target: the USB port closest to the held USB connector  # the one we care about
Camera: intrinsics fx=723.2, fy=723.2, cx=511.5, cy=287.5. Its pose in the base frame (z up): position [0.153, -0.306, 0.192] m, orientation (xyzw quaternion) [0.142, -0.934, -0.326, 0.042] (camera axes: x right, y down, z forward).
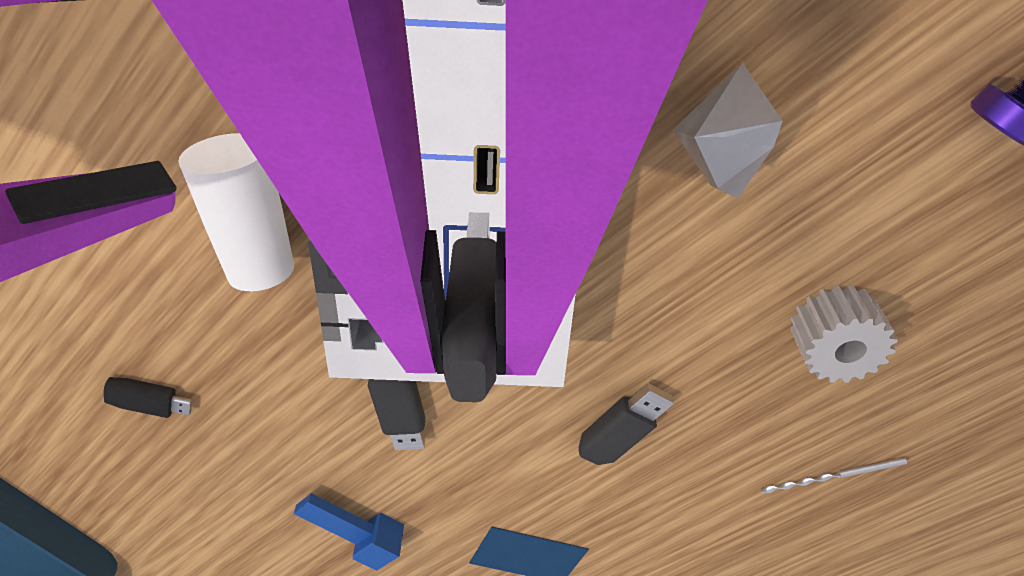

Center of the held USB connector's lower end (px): [479, 234]
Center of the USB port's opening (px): [486, 170]
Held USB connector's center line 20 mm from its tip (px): [474, 293]
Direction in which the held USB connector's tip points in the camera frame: [0.01, -0.65, 0.76]
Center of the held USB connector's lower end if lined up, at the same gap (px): [480, 239]
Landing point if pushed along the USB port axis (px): [485, 164]
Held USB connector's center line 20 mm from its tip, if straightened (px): [474, 290]
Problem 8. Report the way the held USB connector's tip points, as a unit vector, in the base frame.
[0.01, -0.03, -1.00]
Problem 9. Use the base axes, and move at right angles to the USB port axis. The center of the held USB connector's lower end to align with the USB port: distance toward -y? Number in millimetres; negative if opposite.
-1
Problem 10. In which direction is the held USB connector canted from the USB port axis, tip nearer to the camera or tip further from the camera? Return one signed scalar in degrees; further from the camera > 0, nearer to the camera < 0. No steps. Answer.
-2
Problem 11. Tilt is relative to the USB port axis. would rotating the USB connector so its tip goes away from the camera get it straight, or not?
yes
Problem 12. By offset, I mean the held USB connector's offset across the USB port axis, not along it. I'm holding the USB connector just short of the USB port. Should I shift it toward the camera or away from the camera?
I should shift it away from the camera.
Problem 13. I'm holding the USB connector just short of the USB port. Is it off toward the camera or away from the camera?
It's off toward the camera.
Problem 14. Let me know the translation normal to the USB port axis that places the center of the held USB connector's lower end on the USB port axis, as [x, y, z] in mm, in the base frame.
[-0.6, 1.4, 0.0]
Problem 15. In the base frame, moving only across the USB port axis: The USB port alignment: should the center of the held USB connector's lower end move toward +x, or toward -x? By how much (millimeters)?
1 mm -x
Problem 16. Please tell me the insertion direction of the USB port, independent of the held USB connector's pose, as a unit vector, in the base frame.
[0.00, 0.00, -1.00]
